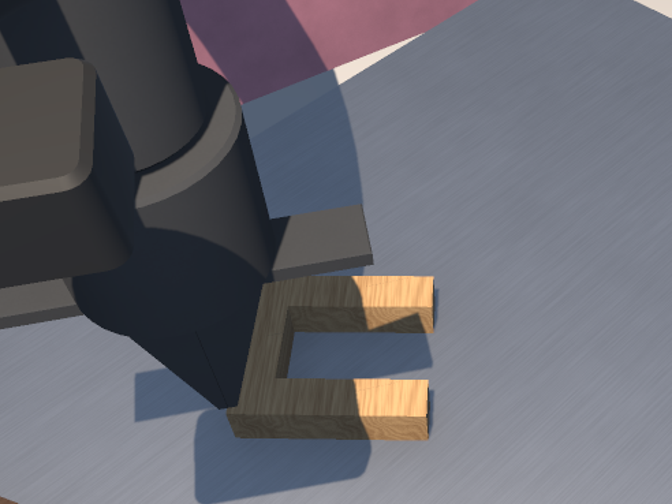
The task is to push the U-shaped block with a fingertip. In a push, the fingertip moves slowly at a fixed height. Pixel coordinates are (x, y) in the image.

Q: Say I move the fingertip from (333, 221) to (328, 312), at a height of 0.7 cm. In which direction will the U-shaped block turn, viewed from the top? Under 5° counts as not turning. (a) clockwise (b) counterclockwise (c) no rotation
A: c
